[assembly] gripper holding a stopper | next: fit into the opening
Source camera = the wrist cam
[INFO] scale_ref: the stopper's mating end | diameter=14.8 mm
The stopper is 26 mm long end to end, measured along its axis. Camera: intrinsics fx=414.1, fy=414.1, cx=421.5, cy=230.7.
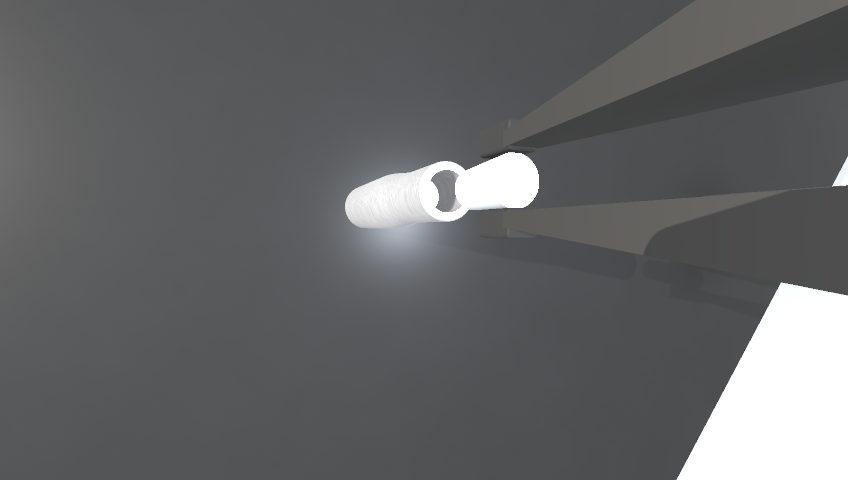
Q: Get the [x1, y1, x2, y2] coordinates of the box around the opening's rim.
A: [427, 169, 466, 212]
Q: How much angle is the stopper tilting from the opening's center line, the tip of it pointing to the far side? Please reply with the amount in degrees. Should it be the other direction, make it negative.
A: 2
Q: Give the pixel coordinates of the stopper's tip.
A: (473, 189)
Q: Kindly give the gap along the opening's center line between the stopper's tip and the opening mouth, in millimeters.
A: 10.6 mm
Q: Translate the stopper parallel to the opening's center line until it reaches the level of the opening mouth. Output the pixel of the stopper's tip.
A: (459, 192)
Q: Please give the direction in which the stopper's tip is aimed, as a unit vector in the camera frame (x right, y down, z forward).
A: [-0.32, 0.00, 0.95]
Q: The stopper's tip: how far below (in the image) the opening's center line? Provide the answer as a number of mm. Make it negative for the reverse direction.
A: 1.1
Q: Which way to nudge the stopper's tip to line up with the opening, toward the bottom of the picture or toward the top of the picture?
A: Up
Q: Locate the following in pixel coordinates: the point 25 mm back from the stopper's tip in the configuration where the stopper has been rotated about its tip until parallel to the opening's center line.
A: (516, 181)
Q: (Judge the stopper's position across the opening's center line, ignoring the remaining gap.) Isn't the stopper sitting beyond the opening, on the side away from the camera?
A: Yes
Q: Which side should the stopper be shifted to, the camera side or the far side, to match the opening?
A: The camera side, 4.7 mm.
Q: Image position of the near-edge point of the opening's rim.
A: (428, 194)
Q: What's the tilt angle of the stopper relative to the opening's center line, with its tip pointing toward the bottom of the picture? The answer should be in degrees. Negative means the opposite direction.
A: 1
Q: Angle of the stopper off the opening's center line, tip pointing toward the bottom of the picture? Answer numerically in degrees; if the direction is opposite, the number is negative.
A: 1
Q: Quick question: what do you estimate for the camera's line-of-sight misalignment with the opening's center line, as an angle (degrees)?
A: 25°
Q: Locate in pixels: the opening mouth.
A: (447, 191)
